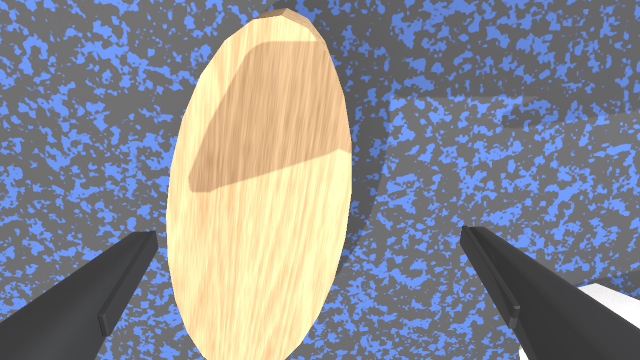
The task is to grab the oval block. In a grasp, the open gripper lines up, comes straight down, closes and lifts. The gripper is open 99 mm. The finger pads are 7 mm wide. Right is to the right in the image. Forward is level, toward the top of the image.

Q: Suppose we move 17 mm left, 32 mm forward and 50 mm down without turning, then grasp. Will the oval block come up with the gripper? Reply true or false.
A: true
